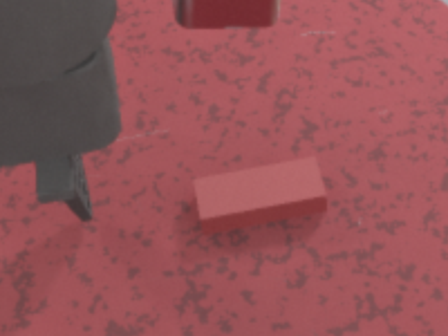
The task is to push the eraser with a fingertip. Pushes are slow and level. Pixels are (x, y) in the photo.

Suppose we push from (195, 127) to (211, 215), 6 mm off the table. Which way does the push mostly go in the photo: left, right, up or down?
down

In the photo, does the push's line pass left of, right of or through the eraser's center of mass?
Left of it

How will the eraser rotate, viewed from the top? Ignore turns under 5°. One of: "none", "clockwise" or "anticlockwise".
anticlockwise
